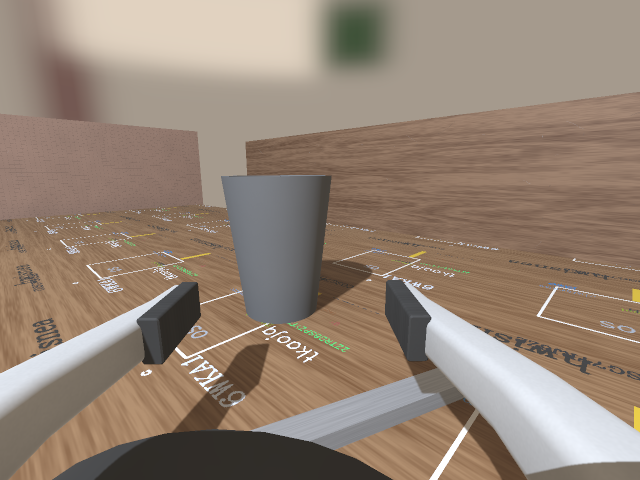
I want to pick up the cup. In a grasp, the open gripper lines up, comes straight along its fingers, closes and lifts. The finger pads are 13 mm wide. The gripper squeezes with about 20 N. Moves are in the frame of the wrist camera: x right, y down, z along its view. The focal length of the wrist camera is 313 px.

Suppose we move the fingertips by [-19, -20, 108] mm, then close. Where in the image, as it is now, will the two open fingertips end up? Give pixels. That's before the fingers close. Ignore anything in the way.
[229, 245] and [331, 245]

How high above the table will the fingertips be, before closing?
43 mm

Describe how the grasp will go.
It's held firmly, and lifts cleanly.
